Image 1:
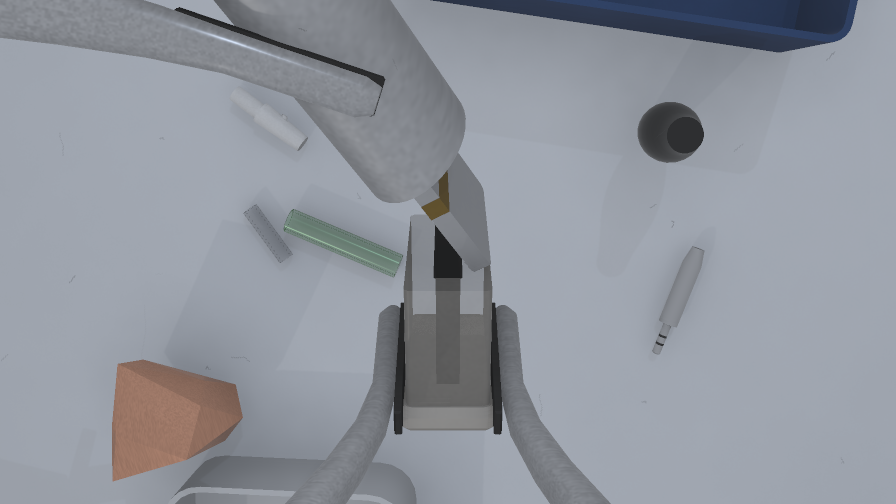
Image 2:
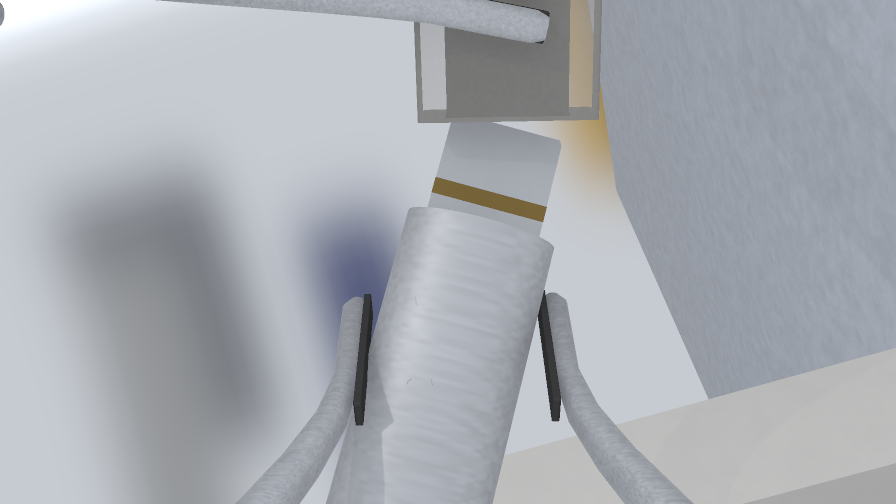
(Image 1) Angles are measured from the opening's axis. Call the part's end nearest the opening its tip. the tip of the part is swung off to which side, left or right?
right
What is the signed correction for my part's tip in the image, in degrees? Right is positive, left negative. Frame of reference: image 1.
-31°
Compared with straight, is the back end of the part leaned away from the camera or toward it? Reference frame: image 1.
Toward the camera
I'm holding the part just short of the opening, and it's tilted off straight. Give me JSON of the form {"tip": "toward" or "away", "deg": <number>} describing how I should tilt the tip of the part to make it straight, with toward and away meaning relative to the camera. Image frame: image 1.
{"tip": "toward", "deg": 18}
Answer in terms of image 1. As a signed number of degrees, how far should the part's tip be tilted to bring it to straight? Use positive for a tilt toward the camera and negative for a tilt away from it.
+18°
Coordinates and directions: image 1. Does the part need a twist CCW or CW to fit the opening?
It needs a 3° twist CCW.
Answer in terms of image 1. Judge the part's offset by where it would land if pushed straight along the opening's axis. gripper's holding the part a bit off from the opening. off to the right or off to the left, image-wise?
to the right
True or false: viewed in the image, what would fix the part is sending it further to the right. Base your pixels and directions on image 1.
False
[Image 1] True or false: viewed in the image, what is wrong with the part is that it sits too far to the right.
True
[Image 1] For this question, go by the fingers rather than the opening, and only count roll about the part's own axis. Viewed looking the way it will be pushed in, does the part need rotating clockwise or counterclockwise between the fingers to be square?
counterclockwise
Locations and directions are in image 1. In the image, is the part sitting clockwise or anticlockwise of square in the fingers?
clockwise
